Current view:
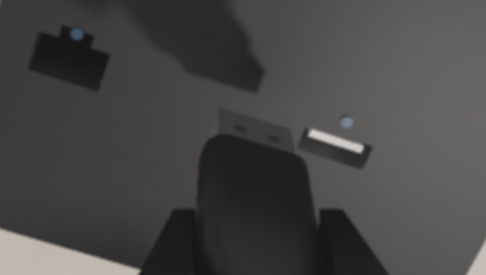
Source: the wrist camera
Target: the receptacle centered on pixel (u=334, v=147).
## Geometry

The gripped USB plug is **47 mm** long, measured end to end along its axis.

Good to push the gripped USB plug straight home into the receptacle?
No. Move the gripped USB plug 13.0 mm right and 11.1 mm away from the camera. Then guide it straight in.

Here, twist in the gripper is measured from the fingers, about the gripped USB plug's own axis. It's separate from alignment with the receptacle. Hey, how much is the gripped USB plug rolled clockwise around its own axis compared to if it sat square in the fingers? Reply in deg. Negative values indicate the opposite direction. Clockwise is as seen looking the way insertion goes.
18
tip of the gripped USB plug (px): (251, 130)
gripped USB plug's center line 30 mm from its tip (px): (257, 231)
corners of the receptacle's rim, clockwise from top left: (306, 124), (373, 146), (362, 170), (295, 148)
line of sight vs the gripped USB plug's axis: 26 degrees
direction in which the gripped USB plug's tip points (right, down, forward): [0.00, -0.45, 0.89]
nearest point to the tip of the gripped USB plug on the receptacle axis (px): (342, 179)
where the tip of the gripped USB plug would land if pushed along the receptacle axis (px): (249, 100)
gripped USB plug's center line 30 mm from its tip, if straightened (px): (257, 231)
